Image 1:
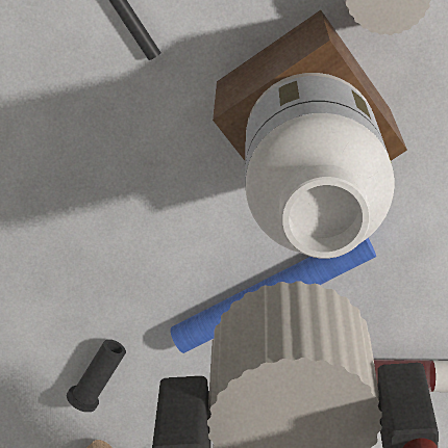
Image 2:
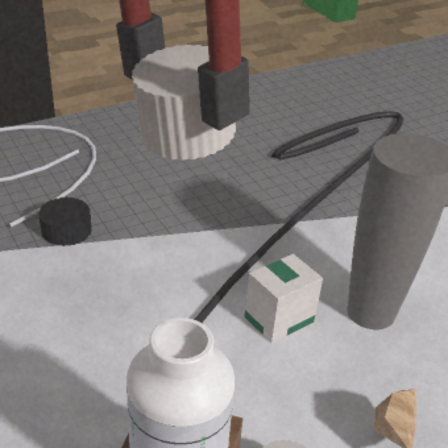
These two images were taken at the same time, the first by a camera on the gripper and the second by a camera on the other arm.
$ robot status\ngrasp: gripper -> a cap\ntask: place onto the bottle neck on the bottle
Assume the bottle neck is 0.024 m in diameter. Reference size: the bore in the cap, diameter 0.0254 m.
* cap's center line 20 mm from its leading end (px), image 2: (182, 73)
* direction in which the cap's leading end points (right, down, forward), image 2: [0.09, 0.67, 0.73]
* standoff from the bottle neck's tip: 77 mm
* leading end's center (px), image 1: (291, 345)
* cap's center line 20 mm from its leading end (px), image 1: (295, 420)
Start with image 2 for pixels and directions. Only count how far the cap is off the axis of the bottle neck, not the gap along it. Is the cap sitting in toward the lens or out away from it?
out
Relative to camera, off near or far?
Far
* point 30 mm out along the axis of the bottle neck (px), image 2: (183, 278)
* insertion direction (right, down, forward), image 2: [-0.01, 0.73, 0.69]
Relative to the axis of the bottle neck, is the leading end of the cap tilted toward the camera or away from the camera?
away
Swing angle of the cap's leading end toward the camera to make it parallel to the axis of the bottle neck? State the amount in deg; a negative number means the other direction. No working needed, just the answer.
4
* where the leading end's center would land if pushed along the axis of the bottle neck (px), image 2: (183, 310)
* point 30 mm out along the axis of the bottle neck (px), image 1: (335, 272)
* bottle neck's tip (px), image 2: (181, 339)
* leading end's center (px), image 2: (188, 131)
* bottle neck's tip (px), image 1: (325, 219)
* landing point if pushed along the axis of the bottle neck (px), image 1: (279, 185)
